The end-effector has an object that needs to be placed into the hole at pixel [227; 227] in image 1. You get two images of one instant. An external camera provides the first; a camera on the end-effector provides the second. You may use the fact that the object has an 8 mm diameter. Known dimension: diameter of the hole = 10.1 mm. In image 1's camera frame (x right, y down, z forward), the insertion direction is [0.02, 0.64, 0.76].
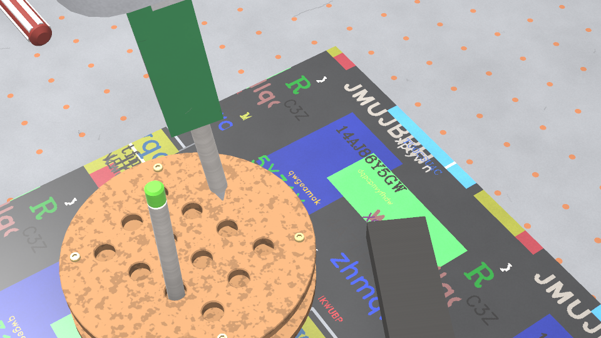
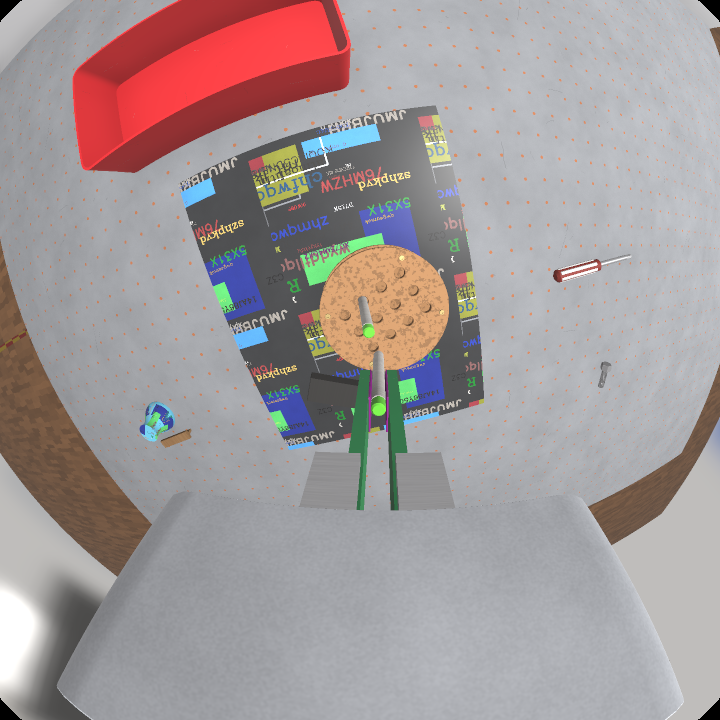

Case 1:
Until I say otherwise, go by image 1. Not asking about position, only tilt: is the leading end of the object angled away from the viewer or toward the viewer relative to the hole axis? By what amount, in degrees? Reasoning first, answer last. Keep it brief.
If it were straight, the object would be seen about 39° from end-on
It's seen about 32° from end-on
Its rear end leans 39 - 32 = 7° toward the viewer, so its leading end points away from the viewer
Answer: Away, 7°
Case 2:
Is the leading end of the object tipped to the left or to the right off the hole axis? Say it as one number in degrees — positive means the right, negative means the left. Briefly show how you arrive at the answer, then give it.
Leading end at [222, 199]
50 mm back along its center line: [202, 136]
If it were straight, that would be at [213, 122]
The difference has a component of 11.6 px to the left
At about 2.51 px/mm, that's 11.6 / 2.51 = 4.6 mm
Its rear end leans asin(4.6 / 50) = 5° that way, so its leading end points to the right
Answer: 5
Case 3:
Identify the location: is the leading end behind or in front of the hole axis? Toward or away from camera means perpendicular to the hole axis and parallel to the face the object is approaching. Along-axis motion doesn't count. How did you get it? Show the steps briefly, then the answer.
Image 1: leading end at [222, 199], hole at [227, 227]
Image 2: leading end at [378, 350], hole at [390, 334]
Let g be the gap along the axis, d the offset away from image 1's camera, and s the offset to the right in image 1
s ≈ -0.6 mm
In image 1 it looks 12.5 mm out along the axis: 0.6 g + 0.8 d = 12.5
In image 2 it looks -13.7 mm across the axis (right is positive): 0.86 d - 0.52 s = -13.7
Solving: g = 42.6 mm, d = -16.3 mm
Answer: In front
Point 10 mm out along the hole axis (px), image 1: [225, 215]
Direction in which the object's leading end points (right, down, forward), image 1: [0.09, 0.53, 0.84]
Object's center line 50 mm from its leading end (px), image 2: [378, 374]
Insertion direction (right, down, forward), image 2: [-0.05, -0.45, 0.89]
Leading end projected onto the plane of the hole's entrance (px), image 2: [373, 331]
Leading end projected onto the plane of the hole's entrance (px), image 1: [229, 255]
